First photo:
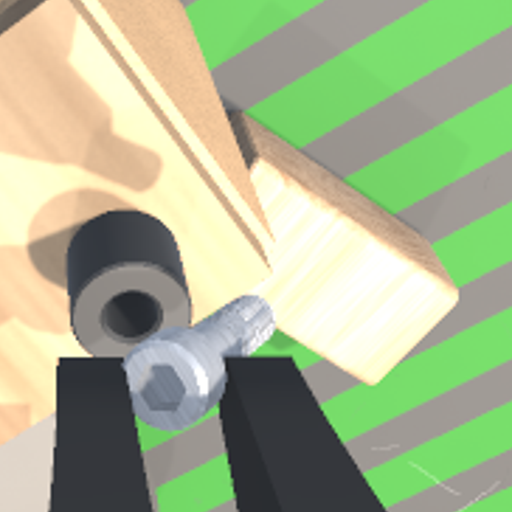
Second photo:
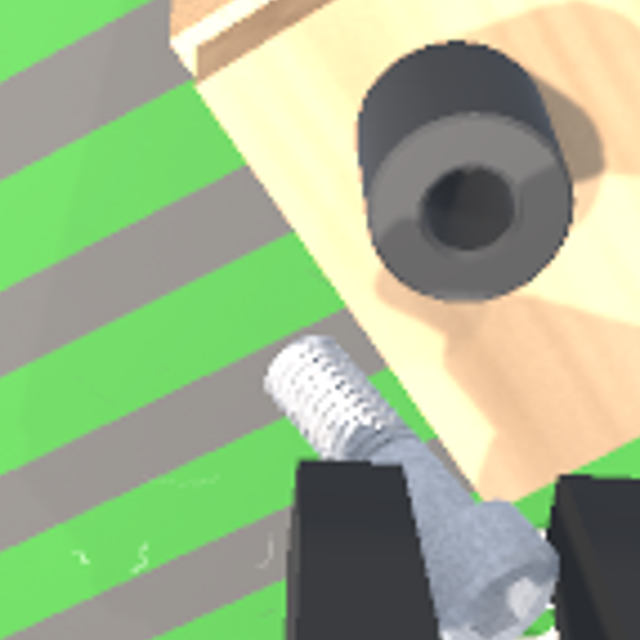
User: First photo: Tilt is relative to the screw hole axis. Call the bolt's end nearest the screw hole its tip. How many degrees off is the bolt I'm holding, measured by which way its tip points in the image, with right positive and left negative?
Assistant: 27°
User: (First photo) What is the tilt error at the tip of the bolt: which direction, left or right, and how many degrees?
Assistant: Right, 27°
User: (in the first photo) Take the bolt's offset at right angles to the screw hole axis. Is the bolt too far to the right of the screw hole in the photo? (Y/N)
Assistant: Y
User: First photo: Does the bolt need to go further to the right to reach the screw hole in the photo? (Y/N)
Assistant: N
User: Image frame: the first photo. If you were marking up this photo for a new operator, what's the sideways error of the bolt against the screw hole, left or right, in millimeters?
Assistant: Right, 14 mm
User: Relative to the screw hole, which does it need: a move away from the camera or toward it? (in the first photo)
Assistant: away
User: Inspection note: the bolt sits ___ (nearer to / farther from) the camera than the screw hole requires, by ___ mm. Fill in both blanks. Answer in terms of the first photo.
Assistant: Nearer to, 3 mm
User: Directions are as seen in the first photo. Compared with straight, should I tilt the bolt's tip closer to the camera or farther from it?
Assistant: Closer to the camera.
